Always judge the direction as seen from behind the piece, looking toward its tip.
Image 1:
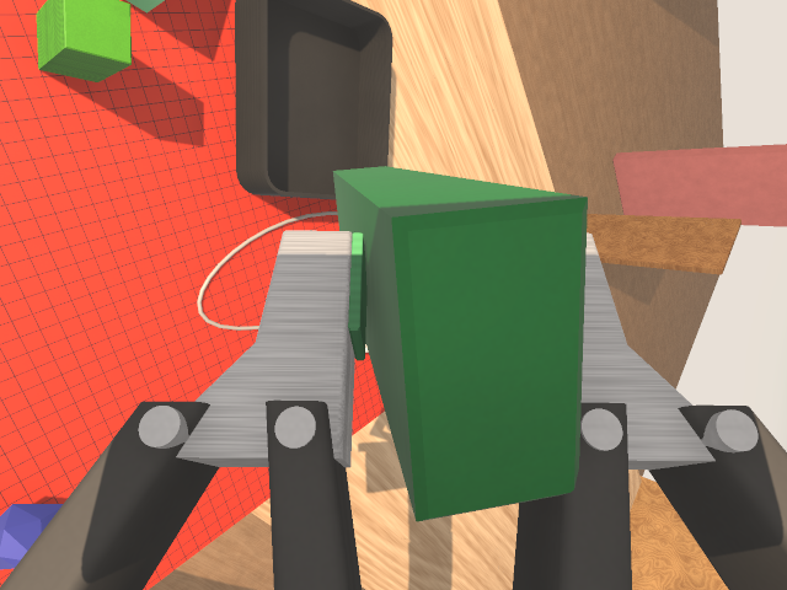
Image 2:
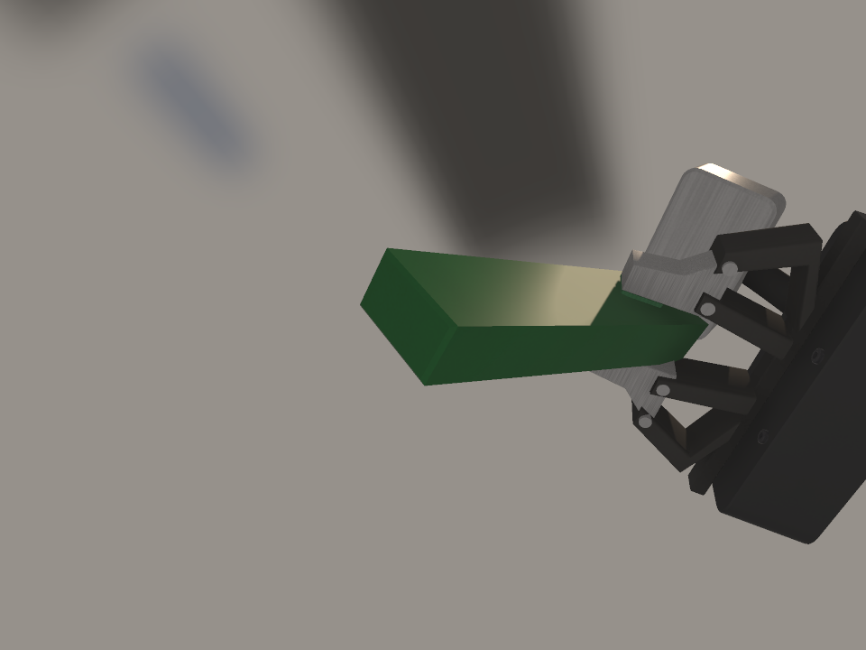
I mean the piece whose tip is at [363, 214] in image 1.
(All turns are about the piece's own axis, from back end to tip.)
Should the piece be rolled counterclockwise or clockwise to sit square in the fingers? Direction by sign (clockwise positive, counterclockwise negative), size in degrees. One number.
5.2
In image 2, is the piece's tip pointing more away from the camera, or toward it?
toward
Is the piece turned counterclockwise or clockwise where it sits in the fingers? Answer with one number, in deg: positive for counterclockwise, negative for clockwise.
5.2
